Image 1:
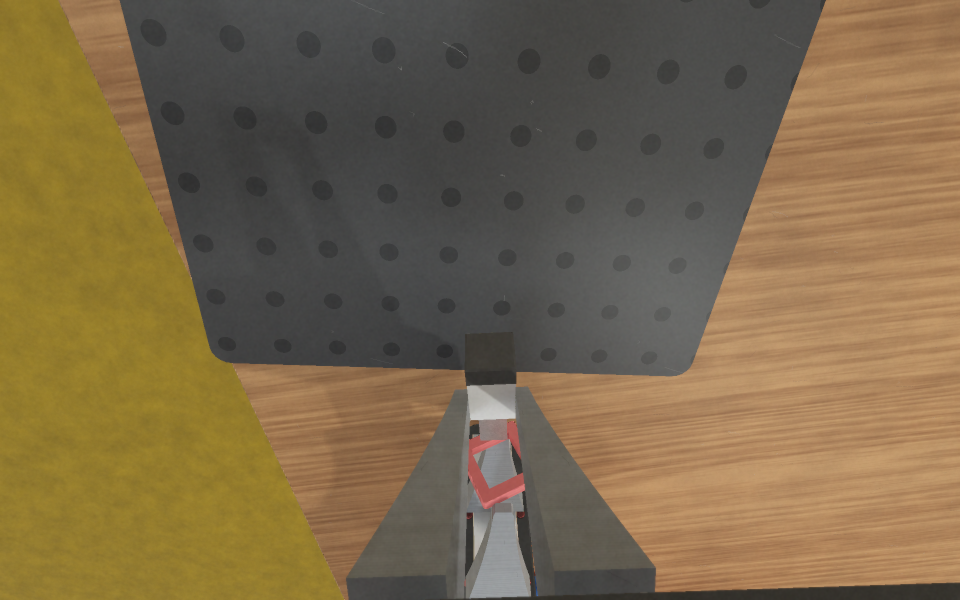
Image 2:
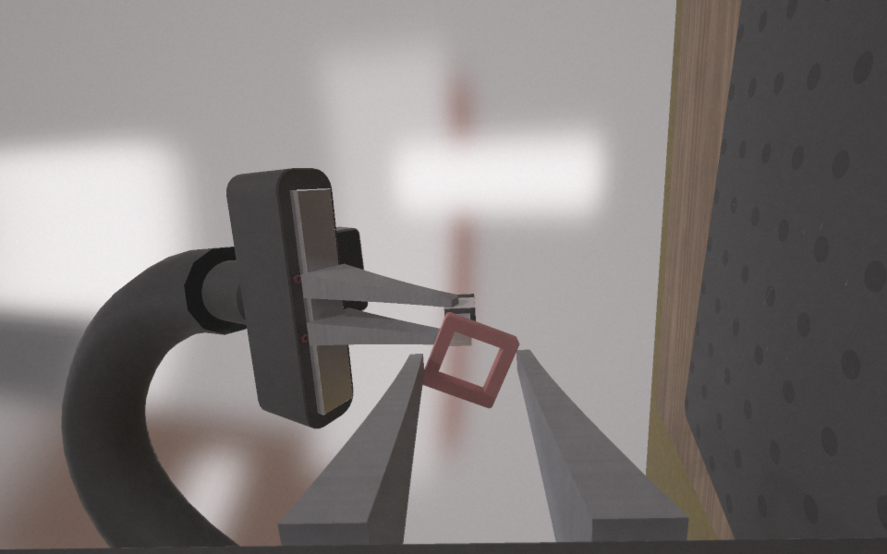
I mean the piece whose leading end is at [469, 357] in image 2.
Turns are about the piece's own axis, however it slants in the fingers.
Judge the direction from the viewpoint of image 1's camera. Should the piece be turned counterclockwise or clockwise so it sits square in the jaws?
clockwise
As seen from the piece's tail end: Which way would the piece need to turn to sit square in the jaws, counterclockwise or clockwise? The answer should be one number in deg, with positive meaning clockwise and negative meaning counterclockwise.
-24.0
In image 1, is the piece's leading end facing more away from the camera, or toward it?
toward
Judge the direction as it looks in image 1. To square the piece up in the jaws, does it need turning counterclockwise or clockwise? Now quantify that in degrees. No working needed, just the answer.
clockwise, 24.0 deg
